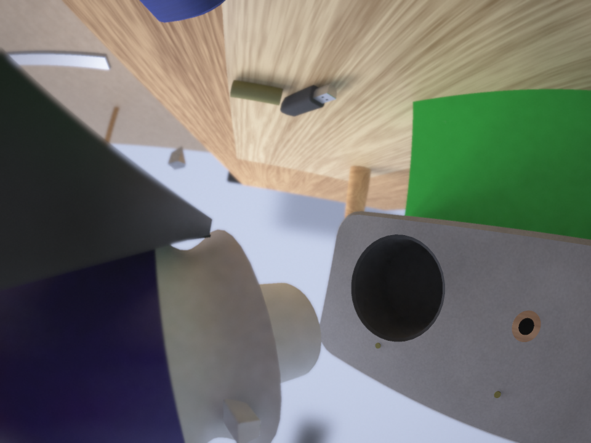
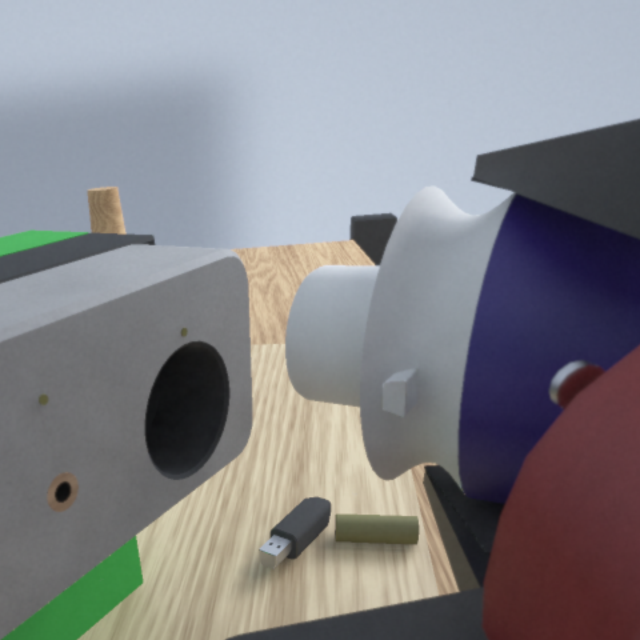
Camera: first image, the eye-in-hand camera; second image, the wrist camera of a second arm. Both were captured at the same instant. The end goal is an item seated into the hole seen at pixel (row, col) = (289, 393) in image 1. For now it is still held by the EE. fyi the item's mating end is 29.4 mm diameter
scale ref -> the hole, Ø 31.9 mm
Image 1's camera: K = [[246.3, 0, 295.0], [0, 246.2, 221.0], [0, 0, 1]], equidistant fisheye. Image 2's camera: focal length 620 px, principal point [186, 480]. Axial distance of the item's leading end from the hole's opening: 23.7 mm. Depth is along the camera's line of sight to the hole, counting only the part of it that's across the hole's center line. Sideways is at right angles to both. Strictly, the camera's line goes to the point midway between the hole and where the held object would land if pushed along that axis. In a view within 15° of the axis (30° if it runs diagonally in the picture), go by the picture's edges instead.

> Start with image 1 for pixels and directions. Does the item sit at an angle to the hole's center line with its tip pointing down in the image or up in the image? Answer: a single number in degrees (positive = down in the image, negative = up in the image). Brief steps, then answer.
Tip at [289, 329]
50 mm back along its center line: [110, 348]
If it were straight, that would be at [109, 342]
The difference has a component of 6.5 px down in the image
At about 4.35 px/mm, that's 6.5 / 4.35 = 1.5 mm
Its rear end leans asin(1.5 / 50) = 2° that way, so its tip points up in the image
Answer: -2

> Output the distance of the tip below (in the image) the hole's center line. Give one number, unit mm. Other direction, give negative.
5.9

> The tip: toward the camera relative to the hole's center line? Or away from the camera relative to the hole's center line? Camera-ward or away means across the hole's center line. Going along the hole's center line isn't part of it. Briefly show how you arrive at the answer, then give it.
Image 1: tip at [289, 329], hole at [393, 289]
Image 2: tip at [315, 334], hole at [190, 412]
Let g be the gap along the axis, d the offset away from image 1's camera, and s the offset downward in image 1
s ≈ 5.9 mm
In image 1 it looks 31.6 mm out along the axis: 0.48 g + 0.87 d - 0.07 s = 31.6
In image 2 it looks 23.3 mm out along the axis: 0.82 g + 0.29 d - 0.5 s = 23.3
Solving: g = 23.6 mm, d = 23.8 mm
Answer: Away

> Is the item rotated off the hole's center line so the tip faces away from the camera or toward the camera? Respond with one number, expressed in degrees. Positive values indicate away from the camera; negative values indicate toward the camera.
-2
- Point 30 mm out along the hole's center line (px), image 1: [326, 300]
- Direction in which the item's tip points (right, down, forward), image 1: [0.80, 0.08, 0.60]
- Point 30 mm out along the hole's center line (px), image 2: [302, 438]
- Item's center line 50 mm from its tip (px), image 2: [570, 353]
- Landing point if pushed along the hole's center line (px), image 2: [227, 323]
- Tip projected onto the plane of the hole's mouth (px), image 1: [341, 318]

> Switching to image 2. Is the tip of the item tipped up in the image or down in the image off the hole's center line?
Down
